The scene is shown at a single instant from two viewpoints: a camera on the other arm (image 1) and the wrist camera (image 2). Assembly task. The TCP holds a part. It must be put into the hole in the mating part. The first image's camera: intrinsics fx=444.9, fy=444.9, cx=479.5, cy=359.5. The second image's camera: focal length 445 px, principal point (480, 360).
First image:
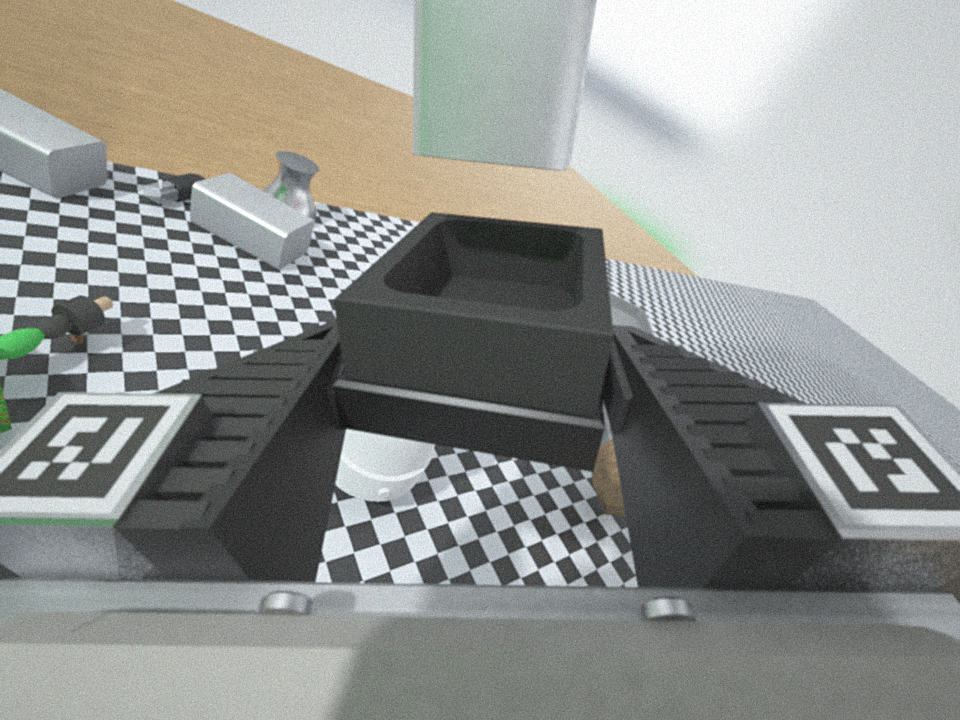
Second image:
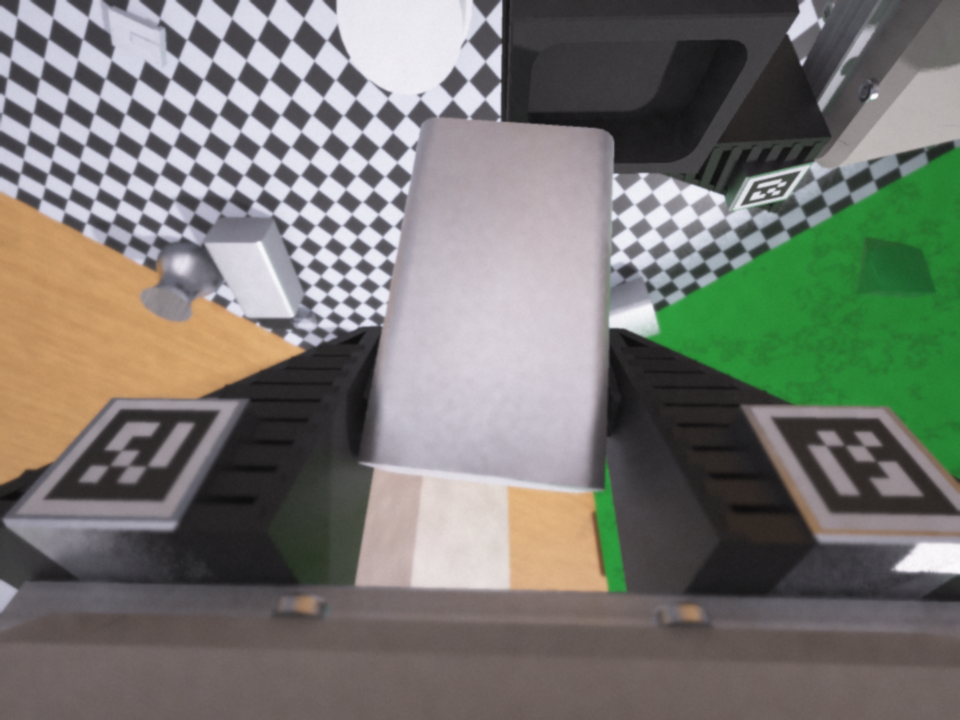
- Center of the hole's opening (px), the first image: (496, 255)
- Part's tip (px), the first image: (501, 157)
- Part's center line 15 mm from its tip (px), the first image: (509, 72)
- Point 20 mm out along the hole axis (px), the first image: (504, 132)
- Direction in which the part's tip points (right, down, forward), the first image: [-0.08, 0.88, 0.47]
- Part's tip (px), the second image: (513, 176)
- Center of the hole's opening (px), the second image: (622, 112)
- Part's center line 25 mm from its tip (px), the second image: (501, 281)
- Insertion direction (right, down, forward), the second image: [0.02, -0.96, 0.27]
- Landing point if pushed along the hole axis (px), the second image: (512, 126)
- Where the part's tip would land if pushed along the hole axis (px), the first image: (497, 219)

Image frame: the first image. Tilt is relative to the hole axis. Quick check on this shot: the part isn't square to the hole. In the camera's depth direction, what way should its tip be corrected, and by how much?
Away from the camera, 5.0°

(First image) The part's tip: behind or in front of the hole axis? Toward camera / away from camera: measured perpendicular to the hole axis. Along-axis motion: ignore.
Behind

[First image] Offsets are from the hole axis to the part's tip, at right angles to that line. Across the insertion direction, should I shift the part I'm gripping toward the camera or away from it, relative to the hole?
I should shift it toward the camera.

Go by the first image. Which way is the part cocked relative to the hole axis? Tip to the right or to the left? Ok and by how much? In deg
2.3 deg left

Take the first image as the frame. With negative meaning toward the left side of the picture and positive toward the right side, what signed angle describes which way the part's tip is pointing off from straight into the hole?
-2.3°

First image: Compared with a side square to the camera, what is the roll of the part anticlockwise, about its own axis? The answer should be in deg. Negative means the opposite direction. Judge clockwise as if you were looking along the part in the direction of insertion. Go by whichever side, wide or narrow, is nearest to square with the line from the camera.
-8.9

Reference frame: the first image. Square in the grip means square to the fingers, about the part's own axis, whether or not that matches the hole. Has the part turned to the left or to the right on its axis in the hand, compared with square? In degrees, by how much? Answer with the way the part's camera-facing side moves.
0.1 deg left

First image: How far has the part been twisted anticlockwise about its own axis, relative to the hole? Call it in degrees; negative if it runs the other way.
-0.6

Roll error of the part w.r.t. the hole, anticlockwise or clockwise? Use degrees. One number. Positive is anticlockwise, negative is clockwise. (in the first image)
-0.6
